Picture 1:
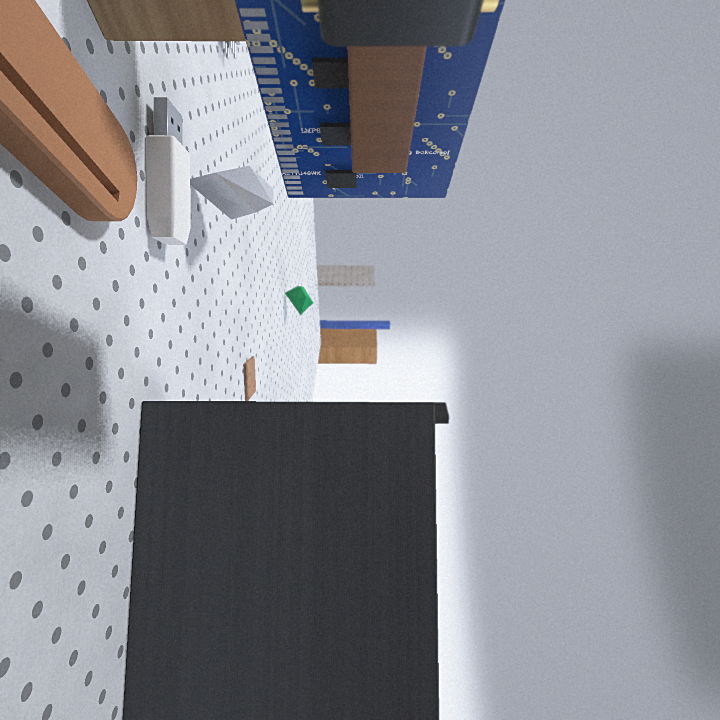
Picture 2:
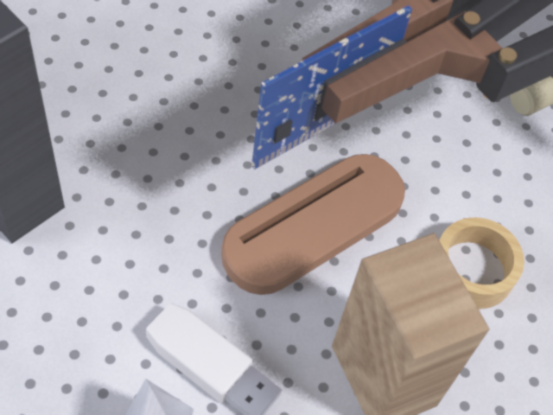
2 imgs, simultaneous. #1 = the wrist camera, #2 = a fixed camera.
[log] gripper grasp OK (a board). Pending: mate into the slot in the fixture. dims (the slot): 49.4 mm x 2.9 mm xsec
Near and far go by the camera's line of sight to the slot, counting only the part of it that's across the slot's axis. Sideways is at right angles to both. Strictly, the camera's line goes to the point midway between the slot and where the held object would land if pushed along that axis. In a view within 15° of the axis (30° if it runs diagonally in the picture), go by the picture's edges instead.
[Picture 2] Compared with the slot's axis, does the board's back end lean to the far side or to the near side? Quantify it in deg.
0 degrees
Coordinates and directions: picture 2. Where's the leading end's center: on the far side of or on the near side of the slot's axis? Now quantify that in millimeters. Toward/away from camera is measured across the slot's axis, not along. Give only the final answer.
0.4 mm to the far side
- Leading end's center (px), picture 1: (268, 120)
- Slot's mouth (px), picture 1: (53, 122)
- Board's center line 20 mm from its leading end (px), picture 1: (372, 120)
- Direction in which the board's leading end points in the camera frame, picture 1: [-1.00, 0.00, 0.00]
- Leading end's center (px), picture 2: (320, 130)
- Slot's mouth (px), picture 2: (303, 204)
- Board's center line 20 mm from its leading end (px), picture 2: (329, 87)
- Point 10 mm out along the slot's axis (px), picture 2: (306, 188)
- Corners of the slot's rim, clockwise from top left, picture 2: (238, 237), (359, 166), (364, 172), (244, 244)
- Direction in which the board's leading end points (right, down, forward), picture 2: [-0.09, 0.50, 0.86]
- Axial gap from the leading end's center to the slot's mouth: 41.5 mm
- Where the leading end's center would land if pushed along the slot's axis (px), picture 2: (304, 203)
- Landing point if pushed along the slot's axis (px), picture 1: (51, 119)
